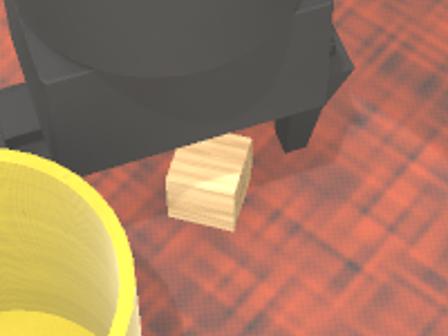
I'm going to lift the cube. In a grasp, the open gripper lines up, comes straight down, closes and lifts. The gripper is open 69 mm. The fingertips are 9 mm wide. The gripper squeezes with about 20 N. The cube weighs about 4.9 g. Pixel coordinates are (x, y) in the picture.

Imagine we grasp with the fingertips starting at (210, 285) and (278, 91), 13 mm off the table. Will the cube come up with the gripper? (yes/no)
yes
